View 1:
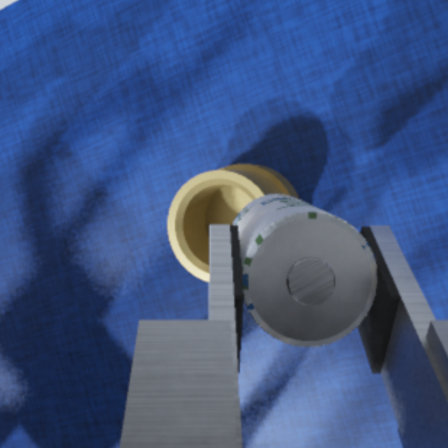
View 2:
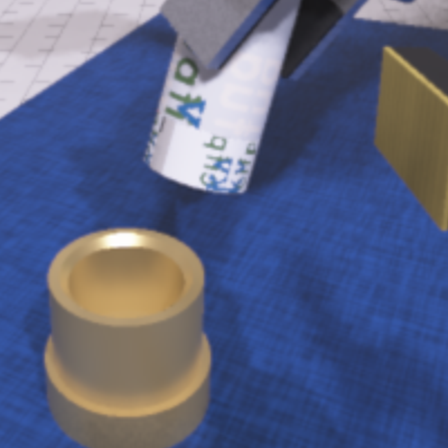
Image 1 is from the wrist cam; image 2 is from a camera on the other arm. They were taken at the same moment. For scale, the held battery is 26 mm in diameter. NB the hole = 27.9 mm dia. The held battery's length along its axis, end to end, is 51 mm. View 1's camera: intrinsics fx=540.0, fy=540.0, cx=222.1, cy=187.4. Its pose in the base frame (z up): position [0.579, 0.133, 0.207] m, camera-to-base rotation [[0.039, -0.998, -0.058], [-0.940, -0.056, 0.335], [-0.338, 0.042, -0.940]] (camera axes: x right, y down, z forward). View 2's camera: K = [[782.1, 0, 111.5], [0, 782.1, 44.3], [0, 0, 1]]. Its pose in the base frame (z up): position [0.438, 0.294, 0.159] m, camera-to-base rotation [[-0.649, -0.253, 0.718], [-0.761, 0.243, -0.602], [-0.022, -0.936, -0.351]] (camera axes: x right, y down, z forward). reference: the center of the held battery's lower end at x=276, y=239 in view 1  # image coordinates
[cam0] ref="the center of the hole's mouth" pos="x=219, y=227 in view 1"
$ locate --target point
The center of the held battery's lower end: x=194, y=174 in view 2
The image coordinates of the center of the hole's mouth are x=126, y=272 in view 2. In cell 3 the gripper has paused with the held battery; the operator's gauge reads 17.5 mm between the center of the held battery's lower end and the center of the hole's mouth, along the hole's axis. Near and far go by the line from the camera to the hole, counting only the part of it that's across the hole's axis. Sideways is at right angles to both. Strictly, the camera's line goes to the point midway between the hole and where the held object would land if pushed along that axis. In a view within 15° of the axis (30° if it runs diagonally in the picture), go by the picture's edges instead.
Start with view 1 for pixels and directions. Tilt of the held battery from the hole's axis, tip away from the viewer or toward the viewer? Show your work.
Tip at x=276, y=239
50 mm back along its center line: x=310, y=280
If it were straight, that would be at x=212, y=274
The difference has a component of 81.8 px toward the viewer
At about 4.95 px/mm, that's 81.8 / 4.95 = 16.5 mm
Its back end leans asin(16.5 / 50) = 19° that way, so its tip points away from the viewer
Final answer: away
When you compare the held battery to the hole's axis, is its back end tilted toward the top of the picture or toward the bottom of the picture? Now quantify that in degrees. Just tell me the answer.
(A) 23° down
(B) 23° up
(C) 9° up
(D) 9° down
D
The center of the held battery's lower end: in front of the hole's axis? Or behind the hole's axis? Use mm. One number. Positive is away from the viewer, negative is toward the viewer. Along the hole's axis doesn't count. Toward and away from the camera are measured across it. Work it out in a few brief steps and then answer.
View 1: tip at x=276, y=239, hole at x=219, y=227
View 2: tip at x=194, y=174, hole at x=126, y=272
Let g be the gap along the axis, d the offset away from view 1's camera, and s the offset downward in view 1
s ≈ 9.9 mm
In view 1 it looks -14.1 mm out along the axis: 0.36 g + 0.93 d - 0.07 s = -14.1
In view 2 it looks 23.3 mm out along the axis: 0.8 g - 0.55 d - 0.24 s = 23.3
Solving: g = 17.5 mm, d = -21.2 mm
Final answer: -21.2
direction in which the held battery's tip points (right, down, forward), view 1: [-0.03, -0.06, 1.00]
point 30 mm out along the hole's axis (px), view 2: x=123, y=161
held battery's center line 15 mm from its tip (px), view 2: x=210, y=117
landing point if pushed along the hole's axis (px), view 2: x=193, y=234
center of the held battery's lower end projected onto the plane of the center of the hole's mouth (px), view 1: x=289, y=232
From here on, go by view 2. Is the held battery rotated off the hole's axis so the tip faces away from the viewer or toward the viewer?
toward
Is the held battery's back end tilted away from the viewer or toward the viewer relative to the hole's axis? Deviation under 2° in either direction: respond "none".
away
